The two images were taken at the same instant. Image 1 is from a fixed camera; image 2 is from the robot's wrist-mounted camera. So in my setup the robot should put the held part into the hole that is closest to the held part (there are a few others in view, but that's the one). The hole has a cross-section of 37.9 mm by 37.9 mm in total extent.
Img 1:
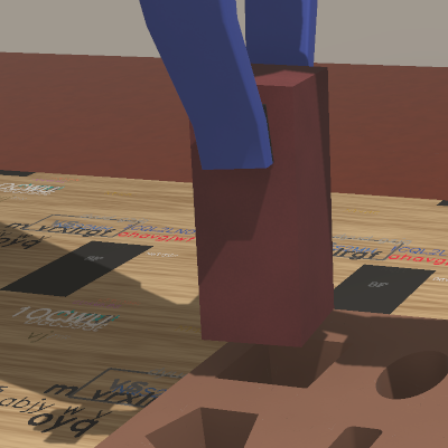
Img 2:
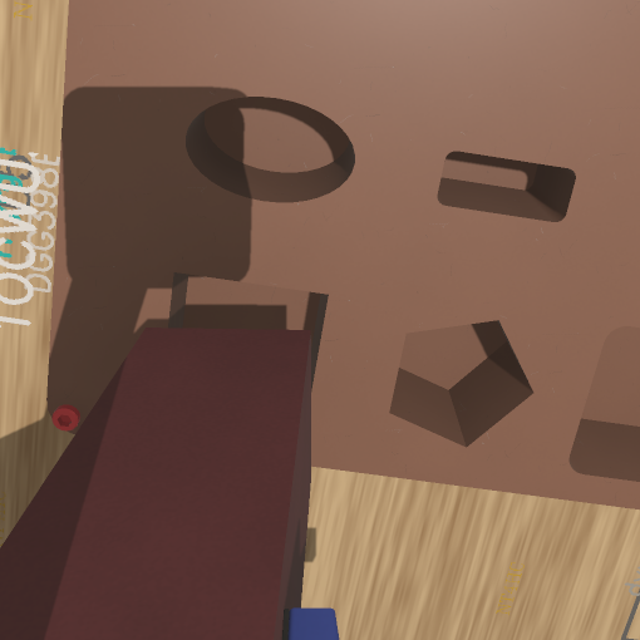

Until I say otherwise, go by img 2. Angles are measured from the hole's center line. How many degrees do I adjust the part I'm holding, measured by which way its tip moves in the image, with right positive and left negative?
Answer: -3°
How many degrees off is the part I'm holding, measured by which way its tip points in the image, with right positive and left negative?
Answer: 3°
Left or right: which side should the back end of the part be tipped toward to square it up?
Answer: Right
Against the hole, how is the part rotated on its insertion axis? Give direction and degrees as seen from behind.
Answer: Anticlockwise 9°
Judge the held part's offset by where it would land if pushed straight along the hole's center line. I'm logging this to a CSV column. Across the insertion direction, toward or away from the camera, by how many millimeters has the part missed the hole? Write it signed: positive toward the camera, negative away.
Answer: -5.2
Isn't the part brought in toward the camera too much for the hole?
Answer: No
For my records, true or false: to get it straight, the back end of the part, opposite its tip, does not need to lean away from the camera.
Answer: False
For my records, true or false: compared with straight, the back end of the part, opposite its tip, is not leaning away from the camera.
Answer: True
